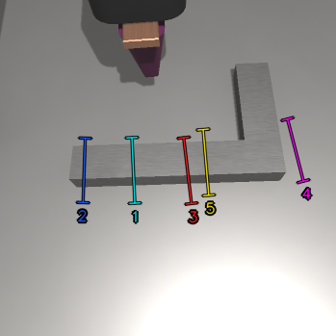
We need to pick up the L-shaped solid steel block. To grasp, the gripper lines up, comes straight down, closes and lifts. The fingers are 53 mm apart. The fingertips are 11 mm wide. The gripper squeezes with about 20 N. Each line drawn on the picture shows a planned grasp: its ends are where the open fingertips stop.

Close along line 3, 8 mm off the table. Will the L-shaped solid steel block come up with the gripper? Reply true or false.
true
